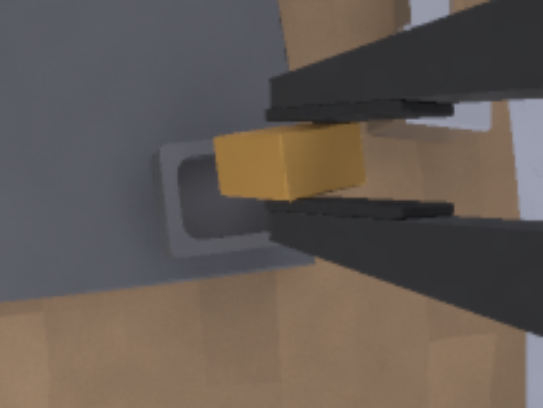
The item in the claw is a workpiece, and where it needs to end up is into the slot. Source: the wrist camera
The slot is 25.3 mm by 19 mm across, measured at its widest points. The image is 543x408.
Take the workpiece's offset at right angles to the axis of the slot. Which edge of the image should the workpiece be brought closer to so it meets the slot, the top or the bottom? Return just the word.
bottom
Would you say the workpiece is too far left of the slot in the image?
No
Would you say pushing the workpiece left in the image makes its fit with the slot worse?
No
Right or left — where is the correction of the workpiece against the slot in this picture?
Left
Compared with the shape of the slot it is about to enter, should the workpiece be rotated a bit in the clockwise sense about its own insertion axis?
Yes
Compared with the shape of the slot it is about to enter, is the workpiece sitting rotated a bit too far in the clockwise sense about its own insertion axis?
No
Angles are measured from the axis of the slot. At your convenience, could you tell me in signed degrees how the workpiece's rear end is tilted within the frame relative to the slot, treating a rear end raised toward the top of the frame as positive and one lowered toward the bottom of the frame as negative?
-6°
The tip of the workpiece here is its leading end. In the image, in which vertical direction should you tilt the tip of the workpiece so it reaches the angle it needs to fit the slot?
Down
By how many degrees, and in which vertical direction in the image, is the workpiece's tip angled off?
6° up
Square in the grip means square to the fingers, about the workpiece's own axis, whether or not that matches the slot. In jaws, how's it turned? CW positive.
-9°
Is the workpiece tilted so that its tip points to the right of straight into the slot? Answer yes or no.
no
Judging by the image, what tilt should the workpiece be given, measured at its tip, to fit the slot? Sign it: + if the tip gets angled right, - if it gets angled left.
16°
